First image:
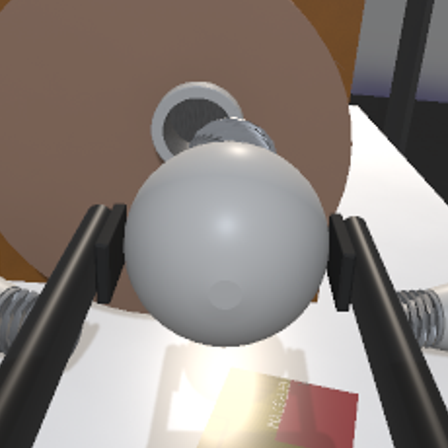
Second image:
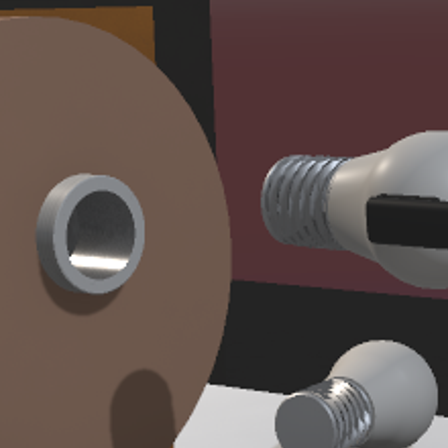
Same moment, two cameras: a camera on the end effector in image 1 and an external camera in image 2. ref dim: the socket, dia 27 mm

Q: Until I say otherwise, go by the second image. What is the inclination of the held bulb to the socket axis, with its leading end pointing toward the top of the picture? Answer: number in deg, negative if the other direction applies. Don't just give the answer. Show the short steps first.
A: Leading end at (290, 200)
20 mm back along its center line: (343, 203)
If it were straight, that would be at (343, 203)
The difference has a component of 0.0 px toward the bottom of the picture
At about 3.65 px/mm, that's 0.0 / 3.65 = 0.0 mm
Its rear end leans asin(0.0 / 20) = 0° that way
Final answer: 0
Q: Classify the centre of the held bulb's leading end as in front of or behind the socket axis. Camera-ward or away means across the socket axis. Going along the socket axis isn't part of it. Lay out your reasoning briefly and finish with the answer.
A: The second image: leading end at (290, 200), socket at (101, 235)
The first image: leading end at (231, 160), socket at (198, 132)
Let g be the gap along the axis, d the offset away from the second image's camera, and s the offset downward in the second image
s ≈ -14.5 mm
In the second image it looks 51.2 mm out along the axis: 0.66 g + 0.75 d + 0.02 s = 51.2
In the first image it looks 10.9 mm across the axis (right is positive): 1.0 d - 0.02 s = 10.9
Solving: g = 66.0 mm, d = 10.6 mm
Final answer: Behind
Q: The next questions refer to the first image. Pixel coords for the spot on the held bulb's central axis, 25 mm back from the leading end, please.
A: (230, 192)
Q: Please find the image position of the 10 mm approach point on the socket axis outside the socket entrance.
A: (196, 140)
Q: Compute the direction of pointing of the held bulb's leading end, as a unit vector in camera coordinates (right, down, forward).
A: [-0.06, -0.37, 0.93]
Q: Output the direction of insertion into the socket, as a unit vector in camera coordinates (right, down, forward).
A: [-0.06, -0.37, 0.93]
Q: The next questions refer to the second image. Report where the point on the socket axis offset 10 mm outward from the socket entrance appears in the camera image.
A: (123, 237)
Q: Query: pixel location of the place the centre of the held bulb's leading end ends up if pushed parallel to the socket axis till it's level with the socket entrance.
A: (131, 189)
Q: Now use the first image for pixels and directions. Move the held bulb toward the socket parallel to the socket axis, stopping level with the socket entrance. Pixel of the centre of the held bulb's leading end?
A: (234, 104)
